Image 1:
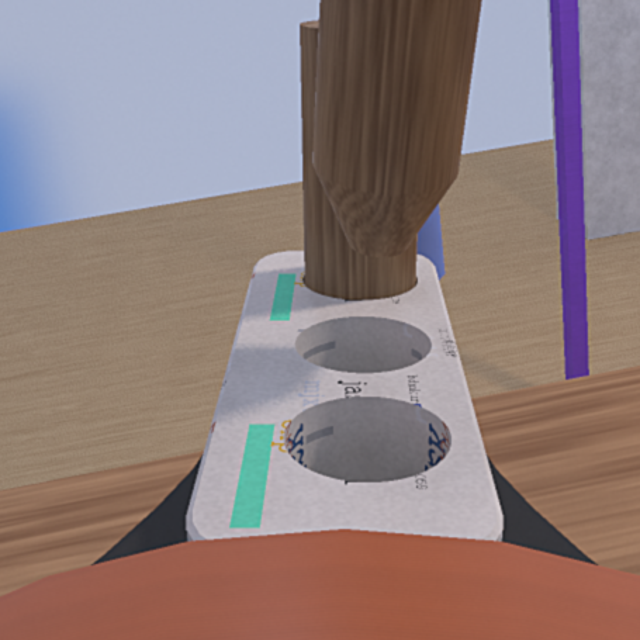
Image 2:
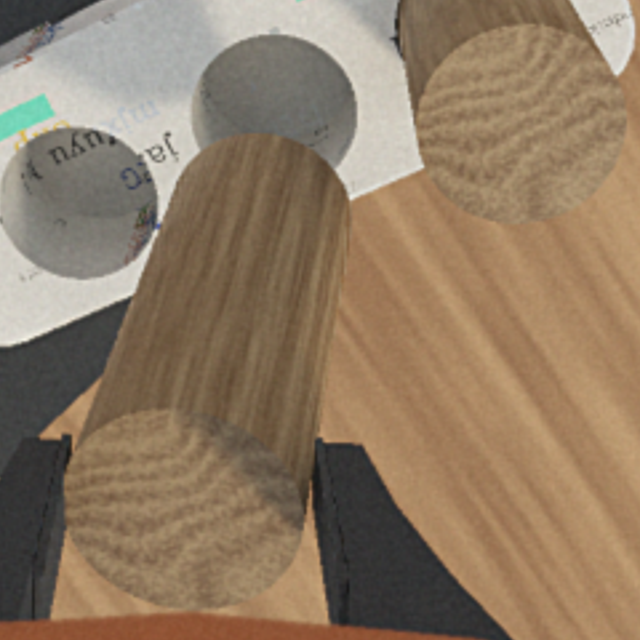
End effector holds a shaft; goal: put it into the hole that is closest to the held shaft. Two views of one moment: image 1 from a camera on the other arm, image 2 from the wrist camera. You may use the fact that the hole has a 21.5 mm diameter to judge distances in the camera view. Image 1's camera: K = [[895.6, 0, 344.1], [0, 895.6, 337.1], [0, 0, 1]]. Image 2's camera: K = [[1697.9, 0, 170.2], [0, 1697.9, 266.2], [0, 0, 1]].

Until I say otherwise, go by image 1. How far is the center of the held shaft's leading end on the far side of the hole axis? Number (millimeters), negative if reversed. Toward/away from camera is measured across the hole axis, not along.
-1
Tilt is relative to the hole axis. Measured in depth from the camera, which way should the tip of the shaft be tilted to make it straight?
Toward the camera
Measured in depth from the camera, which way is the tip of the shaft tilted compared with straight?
Away from the camera
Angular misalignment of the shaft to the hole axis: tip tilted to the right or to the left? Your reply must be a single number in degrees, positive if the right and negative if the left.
-4
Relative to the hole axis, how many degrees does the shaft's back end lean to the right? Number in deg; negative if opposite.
4
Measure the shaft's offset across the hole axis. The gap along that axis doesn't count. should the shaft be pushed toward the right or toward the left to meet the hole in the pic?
toward the left
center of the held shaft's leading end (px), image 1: (378, 244)
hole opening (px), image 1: (363, 342)
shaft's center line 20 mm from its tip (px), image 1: (390, 112)
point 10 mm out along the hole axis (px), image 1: (363, 283)
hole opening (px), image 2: (273, 115)
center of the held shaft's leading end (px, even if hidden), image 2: (273, 171)
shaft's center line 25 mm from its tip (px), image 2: (247, 268)
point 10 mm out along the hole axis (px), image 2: (271, 138)
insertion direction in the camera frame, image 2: [0.08, -0.37, 0.93]
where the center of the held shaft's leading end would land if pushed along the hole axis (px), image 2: (276, 131)
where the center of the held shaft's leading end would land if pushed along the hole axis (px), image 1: (376, 344)
